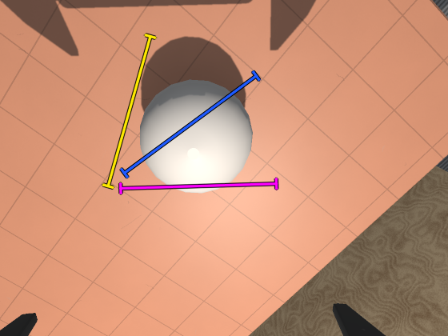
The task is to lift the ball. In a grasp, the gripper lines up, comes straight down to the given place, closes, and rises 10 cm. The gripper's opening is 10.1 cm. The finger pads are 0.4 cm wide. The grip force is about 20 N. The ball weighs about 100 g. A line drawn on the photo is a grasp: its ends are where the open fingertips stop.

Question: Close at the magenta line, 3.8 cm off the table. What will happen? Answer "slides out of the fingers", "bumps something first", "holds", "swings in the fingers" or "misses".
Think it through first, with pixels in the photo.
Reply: Open fingertips: (120, 188) and (276, 183)
Way in: clear.
The fingers overlap it by 1.4 cm from their tips.
They meet a corner or a slope.
That's too steep for friction to hold.
Answer: slides out of the fingers
